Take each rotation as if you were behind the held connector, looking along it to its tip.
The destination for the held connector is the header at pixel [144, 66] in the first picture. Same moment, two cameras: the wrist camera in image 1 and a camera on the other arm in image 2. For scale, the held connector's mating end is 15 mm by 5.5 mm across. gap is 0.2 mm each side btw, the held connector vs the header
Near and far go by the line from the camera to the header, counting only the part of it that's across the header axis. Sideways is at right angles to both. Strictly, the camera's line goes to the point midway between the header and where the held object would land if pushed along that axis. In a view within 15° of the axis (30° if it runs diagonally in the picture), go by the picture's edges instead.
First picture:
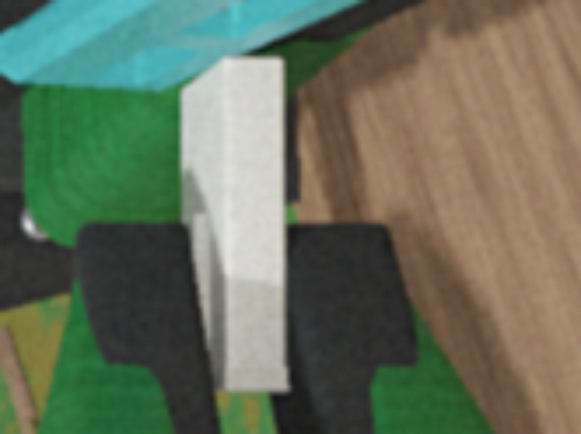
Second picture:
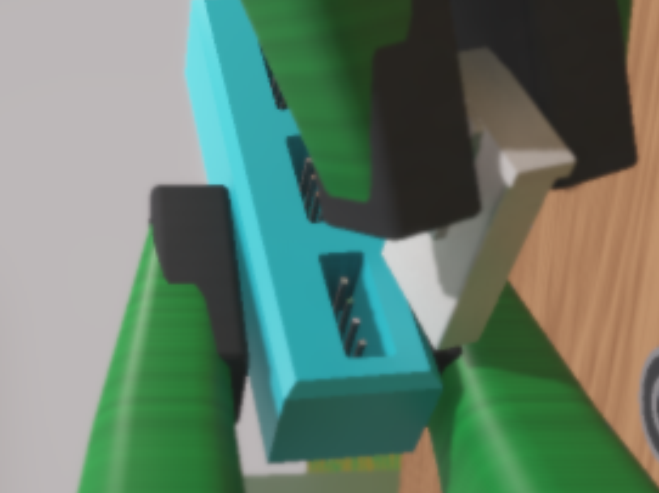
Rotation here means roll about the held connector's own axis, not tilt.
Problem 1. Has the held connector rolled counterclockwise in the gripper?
no
